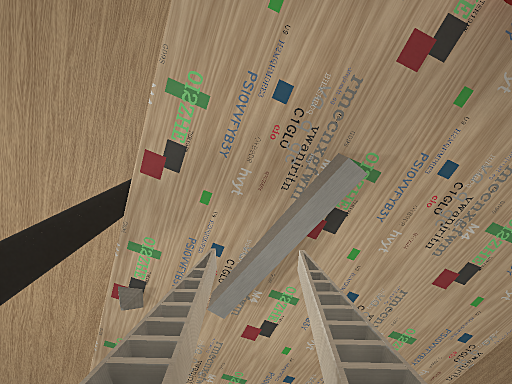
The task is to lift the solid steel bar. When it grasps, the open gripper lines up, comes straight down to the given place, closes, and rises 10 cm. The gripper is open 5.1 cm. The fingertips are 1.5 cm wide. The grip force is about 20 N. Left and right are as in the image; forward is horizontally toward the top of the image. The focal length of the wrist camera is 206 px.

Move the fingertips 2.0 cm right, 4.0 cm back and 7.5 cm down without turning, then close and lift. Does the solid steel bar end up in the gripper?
No
